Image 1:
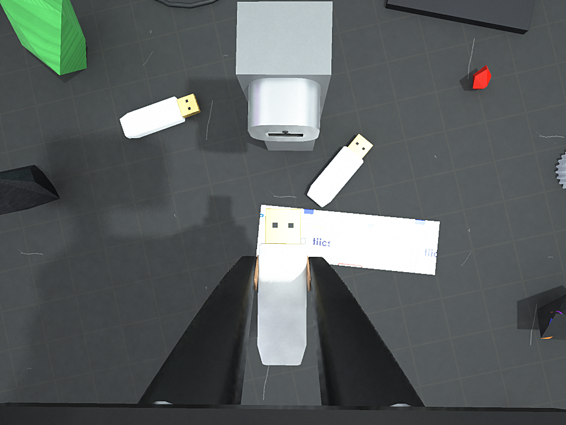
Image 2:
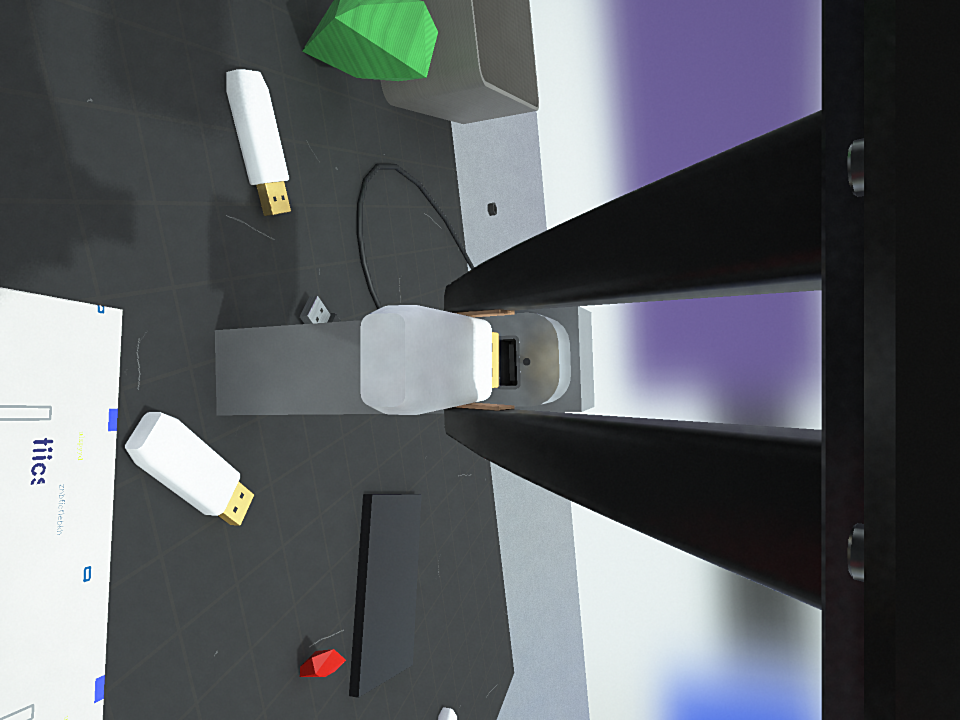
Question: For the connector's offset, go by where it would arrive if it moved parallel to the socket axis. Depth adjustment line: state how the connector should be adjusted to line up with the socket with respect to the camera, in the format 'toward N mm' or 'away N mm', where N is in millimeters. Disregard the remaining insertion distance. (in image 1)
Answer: away 3.8 mm
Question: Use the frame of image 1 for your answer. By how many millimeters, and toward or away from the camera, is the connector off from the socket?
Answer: 3.8 mm toward the camera.
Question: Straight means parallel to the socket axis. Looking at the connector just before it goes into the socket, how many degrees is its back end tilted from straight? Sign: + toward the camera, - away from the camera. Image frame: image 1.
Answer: +2°
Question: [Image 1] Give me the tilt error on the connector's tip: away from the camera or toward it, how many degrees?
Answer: Away from the camera, 2°
